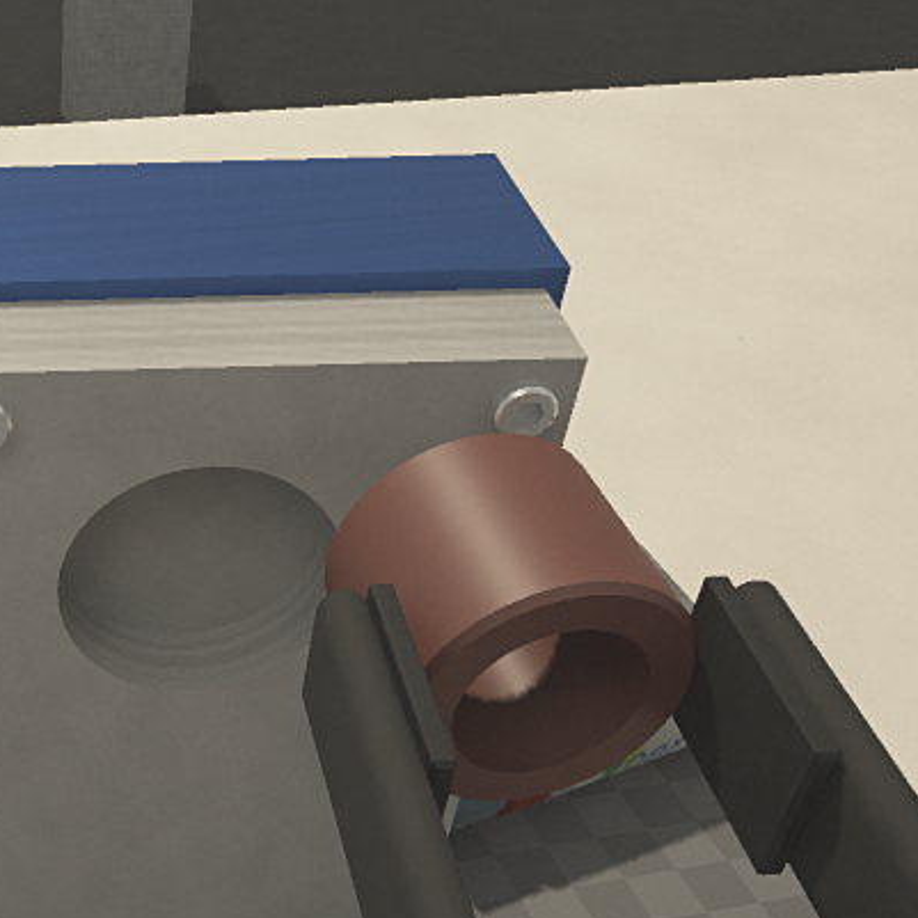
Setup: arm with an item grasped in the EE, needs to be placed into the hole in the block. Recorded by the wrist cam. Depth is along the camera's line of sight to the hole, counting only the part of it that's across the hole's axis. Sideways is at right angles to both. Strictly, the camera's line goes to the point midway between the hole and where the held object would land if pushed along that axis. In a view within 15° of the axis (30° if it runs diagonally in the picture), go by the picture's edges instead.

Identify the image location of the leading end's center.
(458, 547)

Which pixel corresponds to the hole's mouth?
(200, 586)

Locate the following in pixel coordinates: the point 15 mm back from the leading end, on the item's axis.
(517, 648)

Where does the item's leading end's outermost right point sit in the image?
(594, 496)

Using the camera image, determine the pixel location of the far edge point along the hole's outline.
(237, 684)

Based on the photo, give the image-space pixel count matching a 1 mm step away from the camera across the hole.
6.8

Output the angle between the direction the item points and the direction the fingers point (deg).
7.3

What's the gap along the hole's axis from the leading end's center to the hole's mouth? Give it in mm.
15.7 mm

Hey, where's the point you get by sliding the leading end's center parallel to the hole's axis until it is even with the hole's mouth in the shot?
(421, 459)

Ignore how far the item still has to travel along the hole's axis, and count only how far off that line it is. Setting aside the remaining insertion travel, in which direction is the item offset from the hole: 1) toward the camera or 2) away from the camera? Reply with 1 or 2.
1

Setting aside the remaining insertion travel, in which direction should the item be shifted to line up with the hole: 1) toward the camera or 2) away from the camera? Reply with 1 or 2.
2

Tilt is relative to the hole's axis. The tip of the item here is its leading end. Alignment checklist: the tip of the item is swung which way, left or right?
left

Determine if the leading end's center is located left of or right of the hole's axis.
Right

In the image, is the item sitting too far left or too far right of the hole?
Right

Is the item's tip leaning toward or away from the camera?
It's leaning toward the camera.
